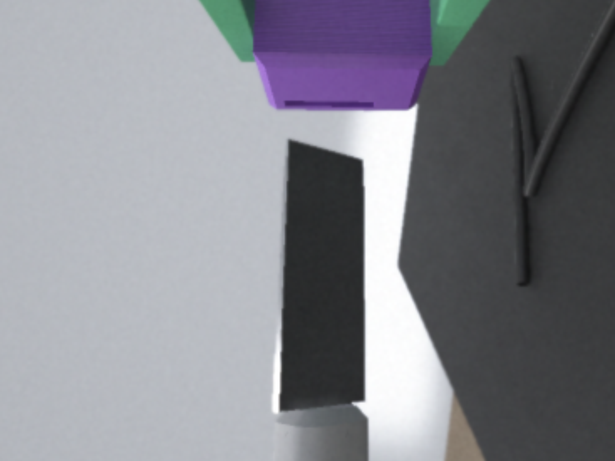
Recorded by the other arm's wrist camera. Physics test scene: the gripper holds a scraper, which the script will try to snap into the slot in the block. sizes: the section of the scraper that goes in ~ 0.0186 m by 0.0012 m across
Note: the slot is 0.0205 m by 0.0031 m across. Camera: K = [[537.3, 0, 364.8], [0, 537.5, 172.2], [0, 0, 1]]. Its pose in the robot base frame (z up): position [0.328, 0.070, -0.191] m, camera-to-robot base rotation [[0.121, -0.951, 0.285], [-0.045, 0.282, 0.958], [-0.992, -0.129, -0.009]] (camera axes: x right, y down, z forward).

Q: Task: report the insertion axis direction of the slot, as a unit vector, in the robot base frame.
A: [0.99, 0.00, 0.12]
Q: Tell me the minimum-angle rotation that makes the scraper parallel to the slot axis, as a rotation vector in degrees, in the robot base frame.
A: [0, 0, 0]
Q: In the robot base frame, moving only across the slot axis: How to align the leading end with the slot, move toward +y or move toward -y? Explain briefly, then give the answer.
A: Move to the right ≈ 0.3 mm, along [0.12, 0.03, -0.99]
Move further from the camera ≈ 16.0 mm, along [0.00, 1.00, 0.03]
y: 0.3 × 0.03 + 16.0 × 1.0 = 16.0 mm
Final answer: +y
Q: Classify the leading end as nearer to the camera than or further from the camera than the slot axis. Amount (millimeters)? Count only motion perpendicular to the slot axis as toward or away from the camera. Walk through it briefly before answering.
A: Leading end at x=327, y=149, slot at x=329, y=104
Gap along the axis ≈ 16.5 mm
Pushed straight in, it lands at x=328, y=71
Its miss has a component of 32.0 px nearer to the camera
Scale that way ≈ 2.0 px/mm
Offset = 32.0 / 2.0 = 16.0 mm
Final answer: 16.0 mm nearer
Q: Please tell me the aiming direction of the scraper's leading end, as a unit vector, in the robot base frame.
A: [0.99, 0.00, 0.12]
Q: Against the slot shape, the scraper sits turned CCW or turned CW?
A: CW
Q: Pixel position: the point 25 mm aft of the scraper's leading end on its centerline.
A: x=324, y=281
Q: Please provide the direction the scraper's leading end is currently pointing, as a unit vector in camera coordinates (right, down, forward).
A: [0.00, -0.96, 0.28]
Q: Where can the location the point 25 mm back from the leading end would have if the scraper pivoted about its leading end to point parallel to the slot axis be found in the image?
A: x=324, y=281
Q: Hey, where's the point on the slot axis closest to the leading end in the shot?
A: x=328, y=173
